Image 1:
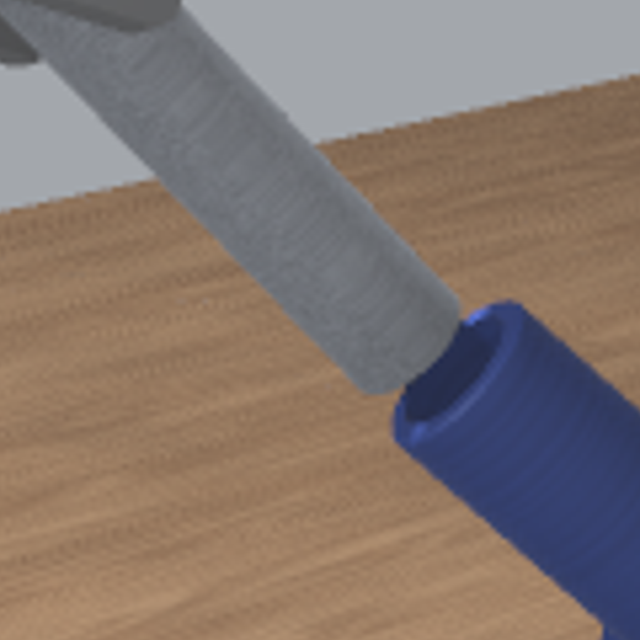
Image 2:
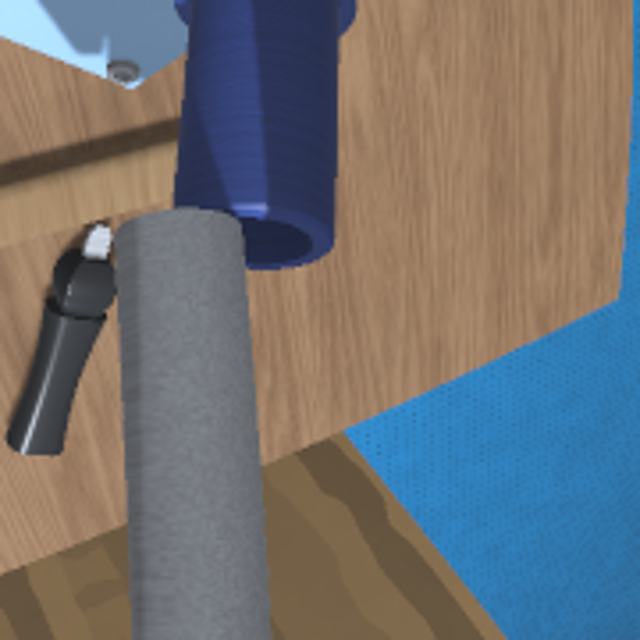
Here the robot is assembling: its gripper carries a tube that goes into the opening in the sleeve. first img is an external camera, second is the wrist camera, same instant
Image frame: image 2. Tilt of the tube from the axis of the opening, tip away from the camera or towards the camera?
towards

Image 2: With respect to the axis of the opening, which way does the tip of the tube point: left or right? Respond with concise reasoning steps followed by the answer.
Tip at (178, 232)
30 mm back along its center line: (198, 562)
If it were straight, that would be at (144, 560)
The difference has a component of 53.7 px right
At about 11.68 px/mm, that's 53.7 / 11.68 = 4.6 mm
Its tail end leans asin(4.6 / 30) = 9° that way, so its tip points left
Final answer: left

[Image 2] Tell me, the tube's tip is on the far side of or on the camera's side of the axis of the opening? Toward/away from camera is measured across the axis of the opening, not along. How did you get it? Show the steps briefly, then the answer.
Image 2: tip at (178, 232), opening at (251, 241)
Image 1: tip at (408, 343), opening at (454, 369)
Let g be the gap along the axis, d the offset away from image 2's camera, and s the offset to the right in image 2
s ≈ -7.1 mm
In image 2 it looks -0.4 mm out along the axis: 0.93 g + 0.37 d + 0.02 s = -0.4
In image 1 it looks 0.9 mm across the axis (down is positive): 0.76 d - 0.66 s = 0.9
Solving: g = 1.7 mm, d = -5.0 mm
Final answer: camera's side
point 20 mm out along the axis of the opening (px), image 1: (288, 223)
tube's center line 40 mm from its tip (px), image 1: (119, 39)
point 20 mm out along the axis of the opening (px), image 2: (236, 444)
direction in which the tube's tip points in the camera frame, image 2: [-0.04, -0.96, 0.27]
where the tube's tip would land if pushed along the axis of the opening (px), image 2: (179, 215)
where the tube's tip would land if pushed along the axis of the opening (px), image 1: (422, 355)
